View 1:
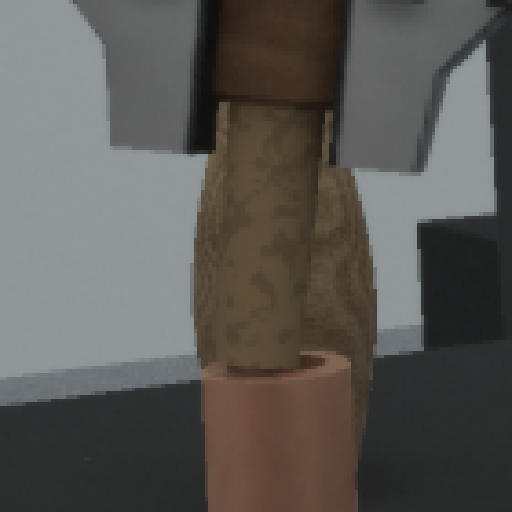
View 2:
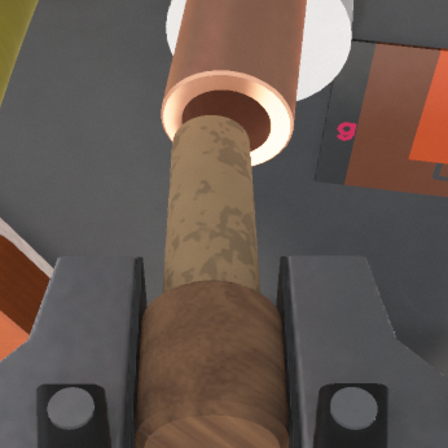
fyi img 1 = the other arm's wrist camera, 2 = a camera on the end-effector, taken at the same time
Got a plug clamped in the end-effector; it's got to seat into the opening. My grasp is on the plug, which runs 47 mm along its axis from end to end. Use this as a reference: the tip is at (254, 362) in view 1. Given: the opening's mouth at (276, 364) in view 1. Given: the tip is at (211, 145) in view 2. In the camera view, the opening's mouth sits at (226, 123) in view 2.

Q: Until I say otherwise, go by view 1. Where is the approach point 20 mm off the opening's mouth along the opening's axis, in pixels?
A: (267, 194)
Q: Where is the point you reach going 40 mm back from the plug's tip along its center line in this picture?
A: (285, 22)
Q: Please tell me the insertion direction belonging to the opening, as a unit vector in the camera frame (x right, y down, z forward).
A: [0.06, 1.00, -0.08]
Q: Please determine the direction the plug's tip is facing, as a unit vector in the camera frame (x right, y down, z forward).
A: [-0.08, 0.99, -0.15]
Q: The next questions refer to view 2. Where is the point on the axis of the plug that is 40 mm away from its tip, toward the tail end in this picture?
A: (211, 394)
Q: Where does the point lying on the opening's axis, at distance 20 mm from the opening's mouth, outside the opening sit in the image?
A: (206, 241)
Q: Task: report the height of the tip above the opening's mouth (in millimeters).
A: 1.0 mm
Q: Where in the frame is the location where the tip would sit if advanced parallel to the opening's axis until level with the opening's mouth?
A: (211, 140)
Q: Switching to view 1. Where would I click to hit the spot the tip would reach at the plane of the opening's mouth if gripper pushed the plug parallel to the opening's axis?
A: (254, 370)
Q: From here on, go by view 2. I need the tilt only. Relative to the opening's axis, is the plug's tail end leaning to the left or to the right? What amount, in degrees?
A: right, 7 deg
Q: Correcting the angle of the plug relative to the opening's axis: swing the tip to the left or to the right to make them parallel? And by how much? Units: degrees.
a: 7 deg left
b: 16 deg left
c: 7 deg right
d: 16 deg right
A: c
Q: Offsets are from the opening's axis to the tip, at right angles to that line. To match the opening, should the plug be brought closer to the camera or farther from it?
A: Closer
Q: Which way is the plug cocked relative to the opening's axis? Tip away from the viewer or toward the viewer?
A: away
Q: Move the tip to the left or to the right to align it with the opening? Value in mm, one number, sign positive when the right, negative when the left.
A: 1.5
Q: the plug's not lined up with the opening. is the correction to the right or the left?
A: to the right
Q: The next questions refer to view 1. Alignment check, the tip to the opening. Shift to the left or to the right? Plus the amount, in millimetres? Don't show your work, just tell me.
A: right, 2.6 mm
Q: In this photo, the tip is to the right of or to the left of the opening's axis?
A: left
